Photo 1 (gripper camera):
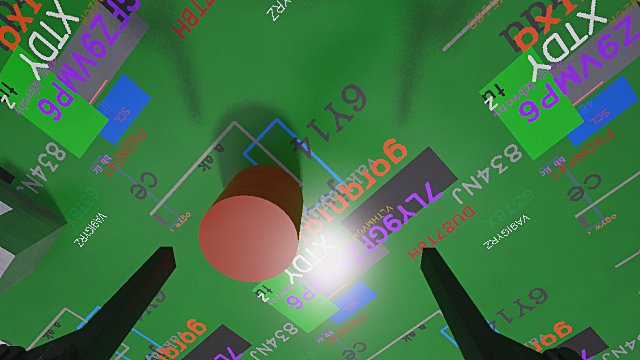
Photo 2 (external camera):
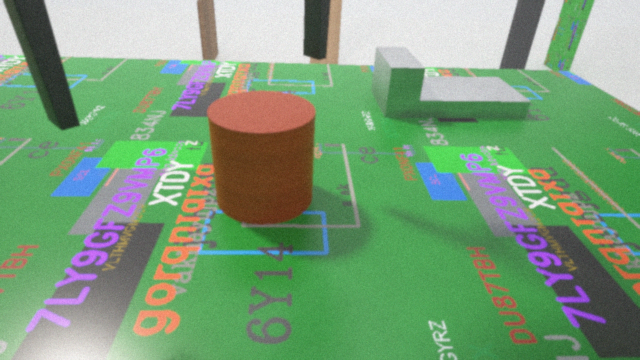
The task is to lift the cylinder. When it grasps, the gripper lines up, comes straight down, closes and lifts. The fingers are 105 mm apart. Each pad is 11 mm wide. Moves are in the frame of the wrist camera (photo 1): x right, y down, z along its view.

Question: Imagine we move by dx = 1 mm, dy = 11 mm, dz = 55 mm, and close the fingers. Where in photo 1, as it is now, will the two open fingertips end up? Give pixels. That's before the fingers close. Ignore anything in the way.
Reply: (219, 253) and (393, 253)

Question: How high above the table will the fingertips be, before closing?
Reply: 19 mm

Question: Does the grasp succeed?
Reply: No

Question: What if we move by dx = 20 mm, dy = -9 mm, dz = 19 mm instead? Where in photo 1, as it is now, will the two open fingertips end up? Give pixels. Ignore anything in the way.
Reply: (233, 227) and (449, 228)

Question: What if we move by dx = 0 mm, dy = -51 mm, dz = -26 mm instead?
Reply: (138, 125) and (446, 126)
